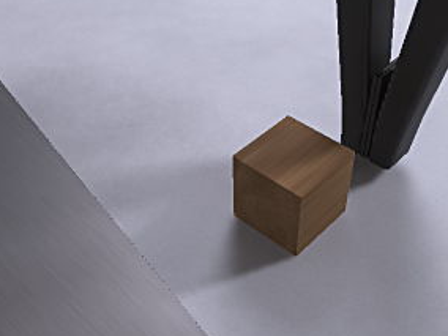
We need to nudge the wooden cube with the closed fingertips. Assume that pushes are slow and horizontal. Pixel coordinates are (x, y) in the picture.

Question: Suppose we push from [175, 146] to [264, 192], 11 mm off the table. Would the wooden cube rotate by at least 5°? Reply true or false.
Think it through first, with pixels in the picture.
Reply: In the picture, it goes mostly right.
The center of mass is at [292, 184]. Projected to the push's height, it's at [291, 188].
The push's line passes below the center of mass.
Pushing right, below the center of mass, turns it counterclockwise.
Answer: true
